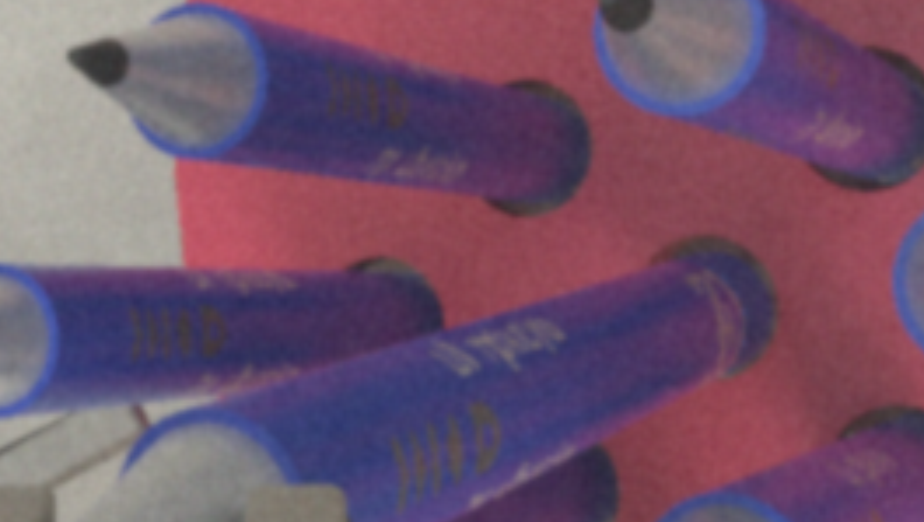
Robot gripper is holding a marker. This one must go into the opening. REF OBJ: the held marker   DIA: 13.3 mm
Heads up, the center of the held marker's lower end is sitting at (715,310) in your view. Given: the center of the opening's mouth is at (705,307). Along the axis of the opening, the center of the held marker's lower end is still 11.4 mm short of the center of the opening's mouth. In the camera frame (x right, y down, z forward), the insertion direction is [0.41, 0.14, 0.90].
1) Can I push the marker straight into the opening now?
Not yet. Tilt the marker's back end 5.2° toward the top of the picture, pivoting on its leading end. Shift the marker 3.6 mm to the left. Then slide it straight in.
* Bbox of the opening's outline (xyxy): [634, 234, 778, 380]
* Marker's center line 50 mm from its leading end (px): (584,363)
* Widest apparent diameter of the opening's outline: 148 px
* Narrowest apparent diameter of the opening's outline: 141 px
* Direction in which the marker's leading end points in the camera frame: [0.43, 0.05, 0.90]
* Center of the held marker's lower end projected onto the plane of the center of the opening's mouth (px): (736,309)
